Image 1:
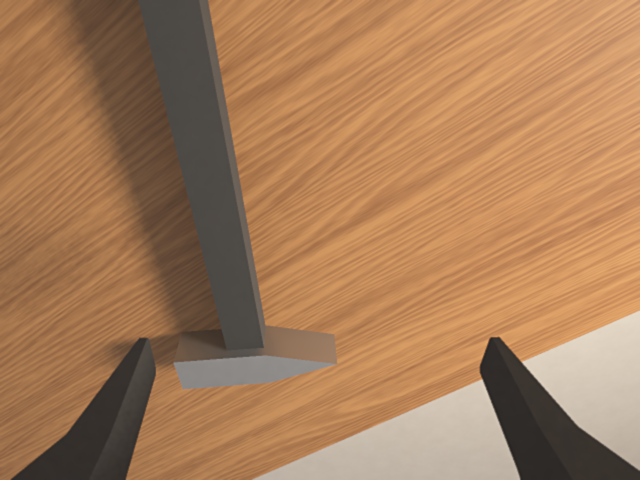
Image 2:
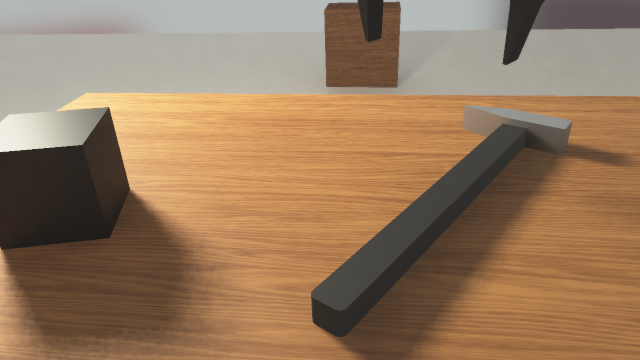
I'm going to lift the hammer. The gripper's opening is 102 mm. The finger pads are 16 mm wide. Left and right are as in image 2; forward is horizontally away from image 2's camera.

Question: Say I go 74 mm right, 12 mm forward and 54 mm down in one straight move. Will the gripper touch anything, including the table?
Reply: No.
